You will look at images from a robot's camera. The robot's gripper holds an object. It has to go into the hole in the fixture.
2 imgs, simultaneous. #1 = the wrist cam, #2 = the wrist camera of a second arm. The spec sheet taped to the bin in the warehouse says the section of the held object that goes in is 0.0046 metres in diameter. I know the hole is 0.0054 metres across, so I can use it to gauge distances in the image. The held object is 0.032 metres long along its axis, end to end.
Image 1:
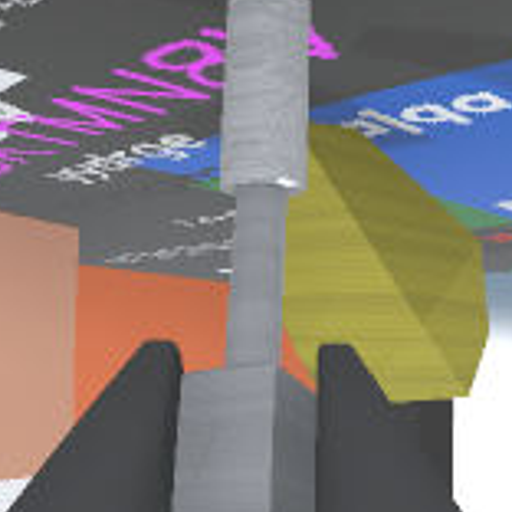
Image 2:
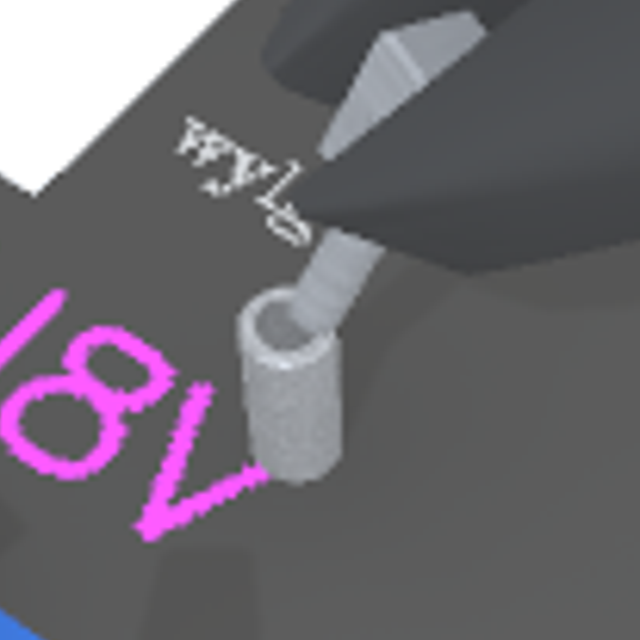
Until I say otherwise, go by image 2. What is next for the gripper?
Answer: Swing the object's rear end 22 degrees left and 3 degrees toward the camera, pivoting on its tip. Move the object 2.3 mm left. Then guide it straight in.
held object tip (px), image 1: x=261, y=197
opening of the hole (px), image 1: x=262, y=191
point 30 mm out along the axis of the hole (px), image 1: x=257, y=510
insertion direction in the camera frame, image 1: [0.02, -0.99, 0.10]
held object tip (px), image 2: x=313, y=313
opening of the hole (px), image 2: x=286, y=324
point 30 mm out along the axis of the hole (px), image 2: x=267, y=97
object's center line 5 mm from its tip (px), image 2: x=333, y=278
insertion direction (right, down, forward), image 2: [0.01, 0.50, 0.87]
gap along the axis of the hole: 1.1 mm
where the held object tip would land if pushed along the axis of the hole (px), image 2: x=313, y=320
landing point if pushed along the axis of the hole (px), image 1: x=262, y=186

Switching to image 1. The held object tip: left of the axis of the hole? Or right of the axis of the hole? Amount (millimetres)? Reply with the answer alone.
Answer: left, 0.1 mm

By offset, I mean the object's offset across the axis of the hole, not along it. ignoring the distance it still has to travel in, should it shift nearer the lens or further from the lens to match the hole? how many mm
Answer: further from the lens, 2.3 mm
